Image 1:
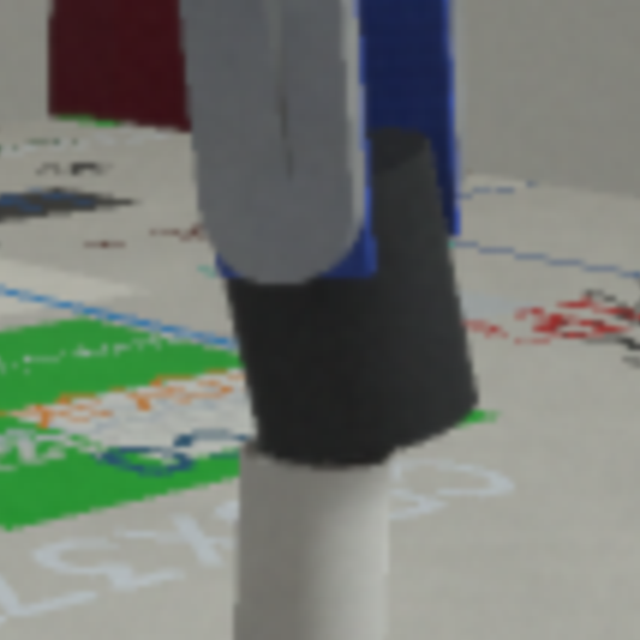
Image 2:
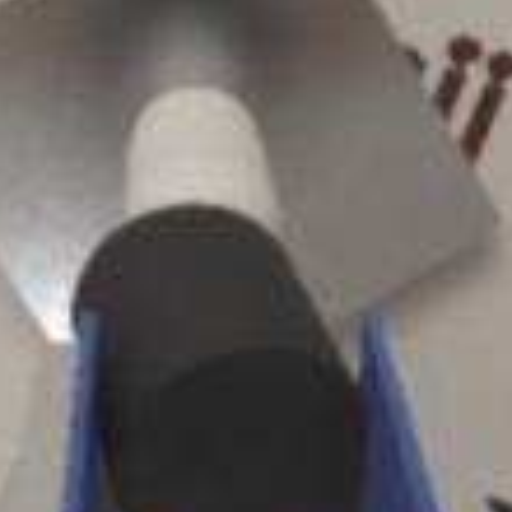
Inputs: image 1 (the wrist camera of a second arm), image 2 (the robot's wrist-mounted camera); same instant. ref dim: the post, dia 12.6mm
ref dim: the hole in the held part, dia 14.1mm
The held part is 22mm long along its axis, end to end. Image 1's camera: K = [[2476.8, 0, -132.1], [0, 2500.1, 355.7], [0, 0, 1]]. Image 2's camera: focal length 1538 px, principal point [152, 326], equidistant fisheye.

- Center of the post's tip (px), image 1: [316, 447]
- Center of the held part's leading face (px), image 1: [367, 419]
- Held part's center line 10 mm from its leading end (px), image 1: [344, 305]
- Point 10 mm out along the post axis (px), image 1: [321, 329]
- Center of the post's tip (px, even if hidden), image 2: [211, 336]
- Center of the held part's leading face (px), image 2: [183, 305]
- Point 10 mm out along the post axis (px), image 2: [215, 381]
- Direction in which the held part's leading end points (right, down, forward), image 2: [-0.17, -0.50, 0.85]
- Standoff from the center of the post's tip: 2.3 mm
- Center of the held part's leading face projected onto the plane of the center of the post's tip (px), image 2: [183, 296]
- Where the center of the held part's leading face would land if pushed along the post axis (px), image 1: [365, 446]
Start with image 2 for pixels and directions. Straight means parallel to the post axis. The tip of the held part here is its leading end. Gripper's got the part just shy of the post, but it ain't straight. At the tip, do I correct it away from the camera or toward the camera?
Away
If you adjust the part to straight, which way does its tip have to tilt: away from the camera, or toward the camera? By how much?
Away from the camera, 11 degrees
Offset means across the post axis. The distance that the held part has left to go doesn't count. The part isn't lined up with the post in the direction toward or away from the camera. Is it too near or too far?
Too near
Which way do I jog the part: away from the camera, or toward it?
away
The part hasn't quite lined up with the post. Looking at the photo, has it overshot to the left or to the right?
It has overshot to the left.
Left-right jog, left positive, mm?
-2.1 mm
